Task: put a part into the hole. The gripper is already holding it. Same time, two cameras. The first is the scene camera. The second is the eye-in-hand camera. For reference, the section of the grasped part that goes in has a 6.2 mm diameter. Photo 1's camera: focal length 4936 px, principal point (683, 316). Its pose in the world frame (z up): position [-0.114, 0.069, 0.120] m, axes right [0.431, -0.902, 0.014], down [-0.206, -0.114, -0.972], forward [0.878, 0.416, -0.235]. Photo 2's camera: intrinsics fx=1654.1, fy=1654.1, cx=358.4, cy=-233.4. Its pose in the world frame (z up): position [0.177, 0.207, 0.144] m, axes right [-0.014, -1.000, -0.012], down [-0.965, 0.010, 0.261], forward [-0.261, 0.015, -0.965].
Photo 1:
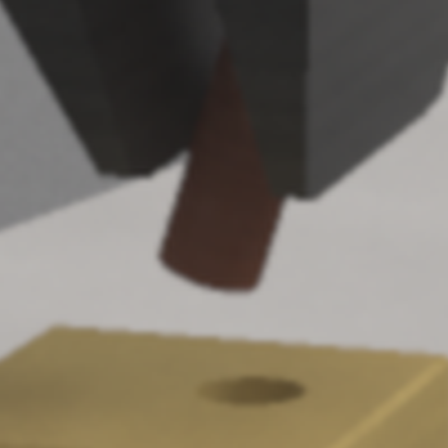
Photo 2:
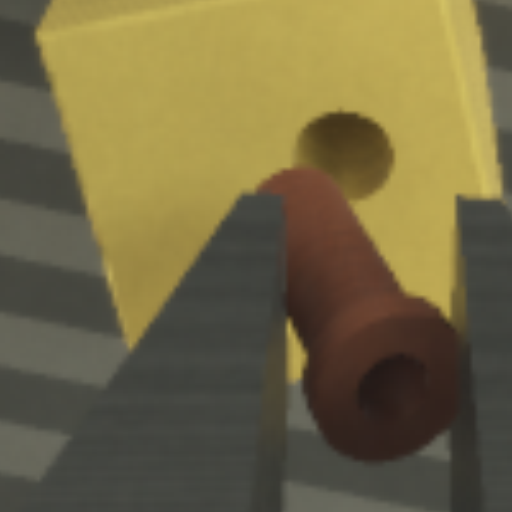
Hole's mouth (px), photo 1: (251, 390)
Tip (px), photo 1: (209, 268)
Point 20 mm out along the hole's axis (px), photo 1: (249, 50)
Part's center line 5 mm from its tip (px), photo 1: (232, 191)
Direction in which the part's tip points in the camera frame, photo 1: [-0.31, 0.88, 0.36]
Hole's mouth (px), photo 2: (342, 157)
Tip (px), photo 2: (293, 213)
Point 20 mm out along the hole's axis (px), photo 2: (334, 344)
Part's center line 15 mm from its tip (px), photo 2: (374, 356)
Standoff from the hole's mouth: 6.9 mm
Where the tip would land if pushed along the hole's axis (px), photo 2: (299, 157)
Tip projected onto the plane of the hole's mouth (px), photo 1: (210, 385)
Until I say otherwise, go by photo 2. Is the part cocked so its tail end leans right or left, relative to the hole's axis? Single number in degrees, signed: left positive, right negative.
-19
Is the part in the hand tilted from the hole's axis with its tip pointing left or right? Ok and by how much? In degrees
Left, 19°
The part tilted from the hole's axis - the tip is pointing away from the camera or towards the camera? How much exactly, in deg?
Away, 2°
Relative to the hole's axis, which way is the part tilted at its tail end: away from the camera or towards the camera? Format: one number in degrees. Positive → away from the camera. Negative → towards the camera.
-2
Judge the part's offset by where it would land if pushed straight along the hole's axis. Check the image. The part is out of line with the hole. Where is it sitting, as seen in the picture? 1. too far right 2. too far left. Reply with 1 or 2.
2
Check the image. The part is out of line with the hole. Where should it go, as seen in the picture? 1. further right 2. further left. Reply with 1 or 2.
1
